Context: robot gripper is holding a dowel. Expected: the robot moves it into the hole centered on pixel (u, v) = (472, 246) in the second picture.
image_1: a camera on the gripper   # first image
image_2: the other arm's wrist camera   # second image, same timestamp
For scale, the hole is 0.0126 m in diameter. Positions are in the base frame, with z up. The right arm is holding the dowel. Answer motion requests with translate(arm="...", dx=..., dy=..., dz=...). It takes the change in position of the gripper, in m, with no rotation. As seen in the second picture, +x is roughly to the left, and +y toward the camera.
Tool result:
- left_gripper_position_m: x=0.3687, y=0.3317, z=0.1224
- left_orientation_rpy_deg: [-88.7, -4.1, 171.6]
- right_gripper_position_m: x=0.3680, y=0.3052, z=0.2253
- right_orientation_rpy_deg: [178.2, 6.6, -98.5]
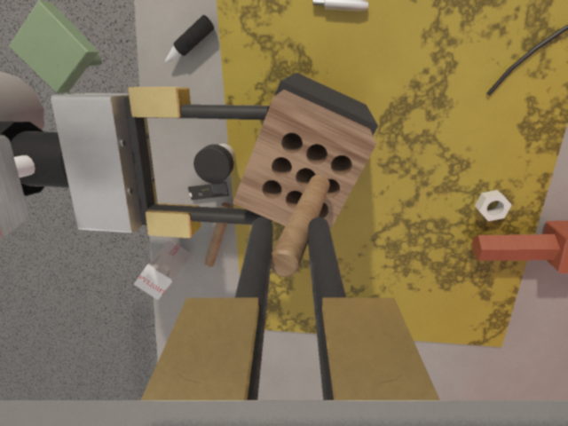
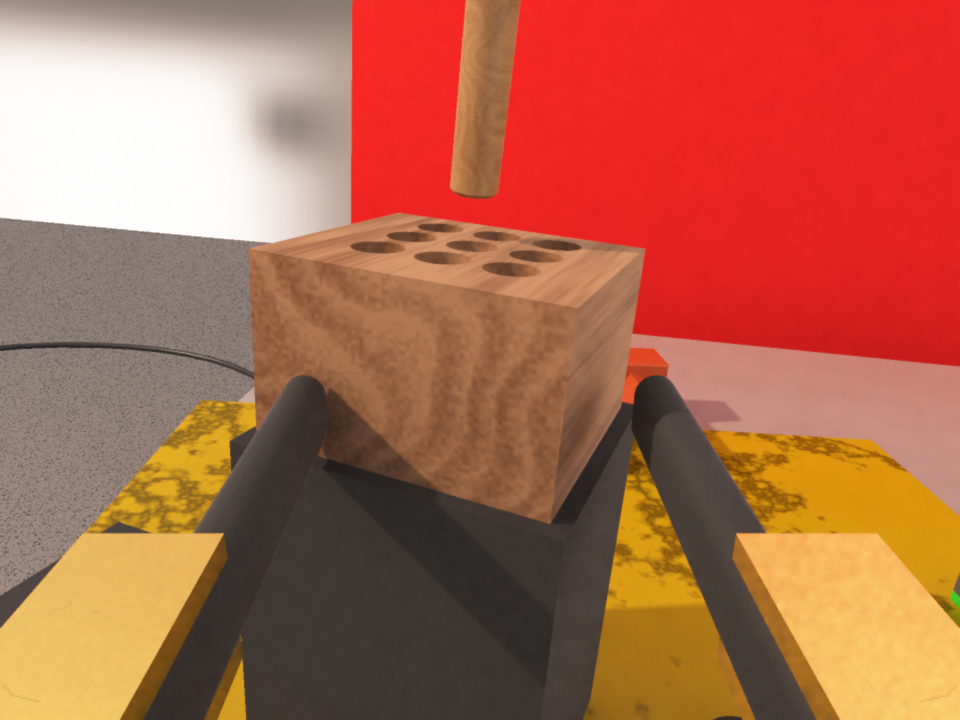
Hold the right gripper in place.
translate(arm="right", dx=0.0000, dy=0.0000, dz=0.0000)
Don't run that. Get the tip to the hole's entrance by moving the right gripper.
translate(arm="right", dx=0.0009, dy=0.0089, dz=-0.0111)
